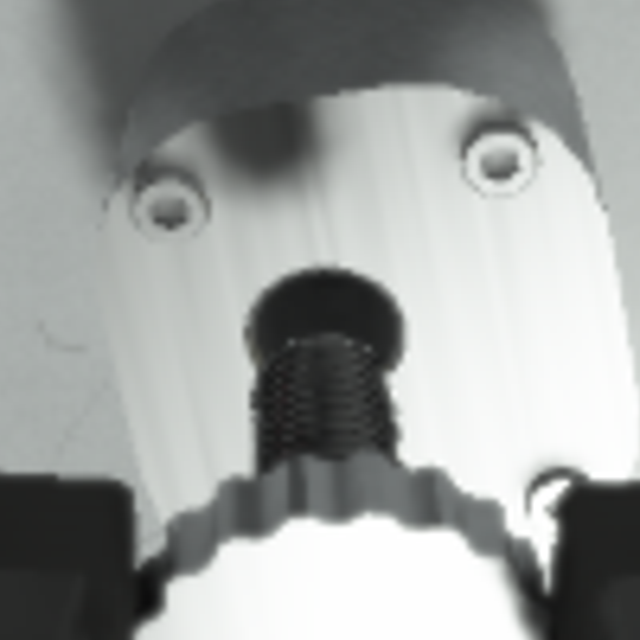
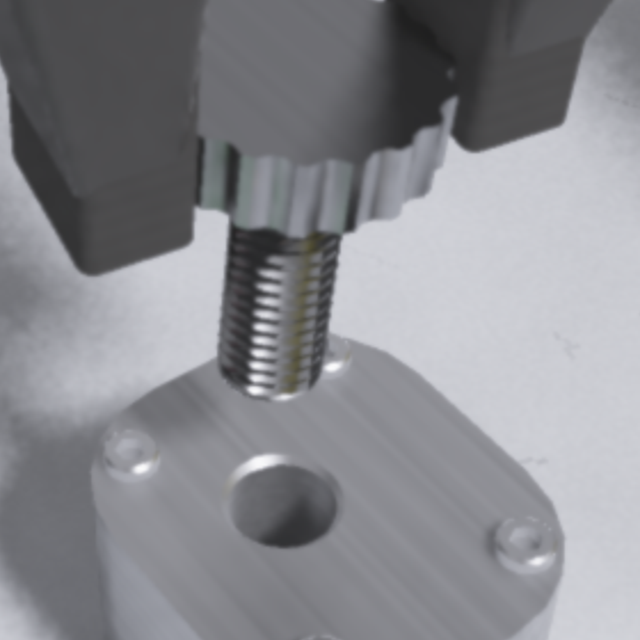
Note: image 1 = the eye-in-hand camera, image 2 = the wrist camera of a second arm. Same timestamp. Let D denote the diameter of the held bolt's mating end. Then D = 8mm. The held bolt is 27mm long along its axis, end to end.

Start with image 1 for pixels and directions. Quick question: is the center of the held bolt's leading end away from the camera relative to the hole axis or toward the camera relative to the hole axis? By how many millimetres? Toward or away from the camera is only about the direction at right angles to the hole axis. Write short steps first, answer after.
Image 1: leading end at [322, 392], hole at [325, 335]
Image 2: leading end at [268, 365], hole at [282, 500]
Let g be the gap along the axis, d the offset away from image 1's camera, and s the offset to the right in image 1
s ≈ -0.1 mm
In image 1 it looks 3.2 mm out along the axis: 0.47 g + 0.88 d = 3.2
In image 2 it looks 9.9 mm out along the axis: 0.64 g - 0.68 d + 0.35 s = 9.9
Solving: g = 12.4 mm, d = -3.0 mm
Final answer: 3.0 mm toward
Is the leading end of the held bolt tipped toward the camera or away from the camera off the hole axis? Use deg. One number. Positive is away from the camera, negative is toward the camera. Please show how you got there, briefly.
Leading end at [322, 392]
20 mm back along its center line: [339, 598]
If it were straight, that would be at [317, 588]
The difference has a component of 9.7 px away from the camera
At about 16.48 px/mm, that's 9.7 / 16.48 = 0.6 mm
Its back end leans asin(0.6 / 20) = 2° that way, so its leading end points toward the camera
Final answer: -2
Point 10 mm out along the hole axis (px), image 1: [323, 415]
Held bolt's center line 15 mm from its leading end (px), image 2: [287, 211]
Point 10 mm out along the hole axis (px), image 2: [286, 413]
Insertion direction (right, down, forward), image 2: [0.05, 0.67, 0.74]
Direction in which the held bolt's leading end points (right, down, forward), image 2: [-0.01, 0.66, 0.75]
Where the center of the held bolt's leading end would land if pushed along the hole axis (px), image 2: [265, 475]
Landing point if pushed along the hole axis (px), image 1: [325, 293]
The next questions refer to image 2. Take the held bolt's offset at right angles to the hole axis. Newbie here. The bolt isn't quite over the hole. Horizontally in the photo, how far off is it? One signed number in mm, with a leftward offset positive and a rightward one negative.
+1.4 mm
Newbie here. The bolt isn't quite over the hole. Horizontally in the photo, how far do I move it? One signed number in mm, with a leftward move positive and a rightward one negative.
-1.4 mm
